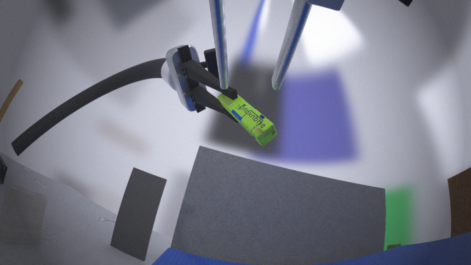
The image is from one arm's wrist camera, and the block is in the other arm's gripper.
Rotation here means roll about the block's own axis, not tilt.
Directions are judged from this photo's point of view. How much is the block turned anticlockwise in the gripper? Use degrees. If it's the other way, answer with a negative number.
19
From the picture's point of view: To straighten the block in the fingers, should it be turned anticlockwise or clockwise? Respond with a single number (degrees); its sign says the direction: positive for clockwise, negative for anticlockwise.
19
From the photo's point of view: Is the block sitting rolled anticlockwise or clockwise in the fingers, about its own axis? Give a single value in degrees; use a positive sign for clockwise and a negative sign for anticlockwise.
-19
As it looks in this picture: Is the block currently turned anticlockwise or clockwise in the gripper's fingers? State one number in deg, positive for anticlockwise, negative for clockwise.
19
